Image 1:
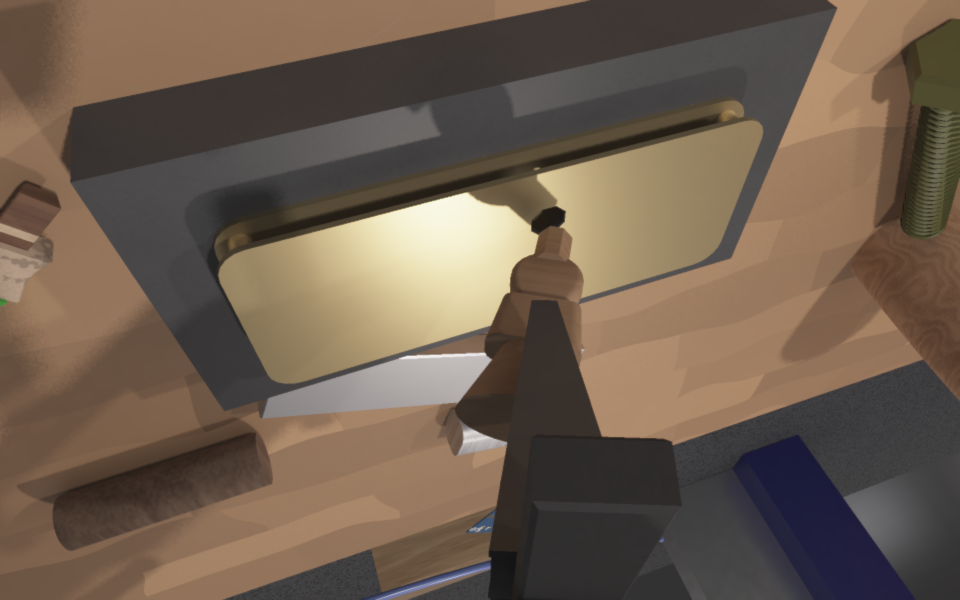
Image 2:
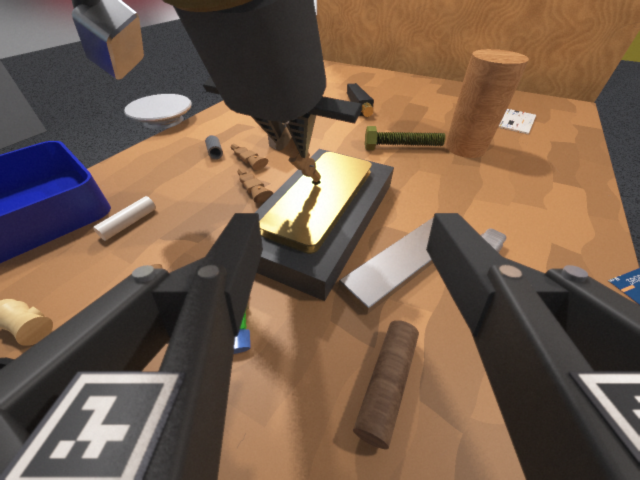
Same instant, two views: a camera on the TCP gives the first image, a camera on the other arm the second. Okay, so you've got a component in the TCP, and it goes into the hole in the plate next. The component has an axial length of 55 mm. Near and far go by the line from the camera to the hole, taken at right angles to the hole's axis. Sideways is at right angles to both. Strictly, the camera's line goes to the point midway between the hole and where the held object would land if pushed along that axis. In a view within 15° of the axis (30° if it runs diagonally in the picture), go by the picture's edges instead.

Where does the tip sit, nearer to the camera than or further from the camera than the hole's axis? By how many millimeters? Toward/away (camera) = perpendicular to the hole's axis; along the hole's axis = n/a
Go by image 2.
nearer, 0.9 mm

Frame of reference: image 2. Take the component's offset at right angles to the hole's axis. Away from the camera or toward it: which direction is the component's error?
Toward the camera.

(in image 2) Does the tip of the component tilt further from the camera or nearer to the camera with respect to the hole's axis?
further

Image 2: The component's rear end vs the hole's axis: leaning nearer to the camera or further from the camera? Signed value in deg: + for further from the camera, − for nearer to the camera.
-22

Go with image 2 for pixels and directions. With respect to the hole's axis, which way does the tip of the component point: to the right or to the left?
right

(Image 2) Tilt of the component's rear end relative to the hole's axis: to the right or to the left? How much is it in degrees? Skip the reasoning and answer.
left, 26°

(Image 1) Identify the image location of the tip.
(555, 240)

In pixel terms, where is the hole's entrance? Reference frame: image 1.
(548, 221)

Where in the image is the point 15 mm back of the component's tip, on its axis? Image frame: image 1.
(547, 278)

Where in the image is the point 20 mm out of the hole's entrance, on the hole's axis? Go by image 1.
(584, 283)

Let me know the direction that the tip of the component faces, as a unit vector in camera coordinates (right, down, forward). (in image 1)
[0.20, -0.61, 0.76]

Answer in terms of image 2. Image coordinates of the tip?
(317, 177)

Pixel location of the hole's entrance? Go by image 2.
(316, 182)

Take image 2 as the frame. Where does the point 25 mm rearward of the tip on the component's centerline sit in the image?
(304, 161)

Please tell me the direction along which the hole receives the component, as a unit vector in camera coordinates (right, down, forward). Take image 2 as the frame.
[0.00, 0.70, 0.71]

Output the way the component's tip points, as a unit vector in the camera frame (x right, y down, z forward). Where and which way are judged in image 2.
[0.43, 0.34, 0.84]

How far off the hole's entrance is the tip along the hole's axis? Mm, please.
5.0 mm

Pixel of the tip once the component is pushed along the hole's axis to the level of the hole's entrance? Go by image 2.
(317, 182)

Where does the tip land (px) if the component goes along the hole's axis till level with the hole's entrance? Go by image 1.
(546, 225)
